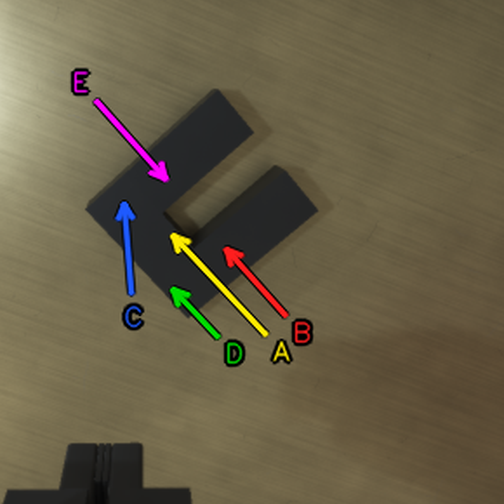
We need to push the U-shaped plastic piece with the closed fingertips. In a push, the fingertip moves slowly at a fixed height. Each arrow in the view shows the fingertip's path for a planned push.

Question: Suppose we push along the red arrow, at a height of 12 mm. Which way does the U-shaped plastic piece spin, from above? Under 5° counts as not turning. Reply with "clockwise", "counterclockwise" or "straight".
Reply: straight
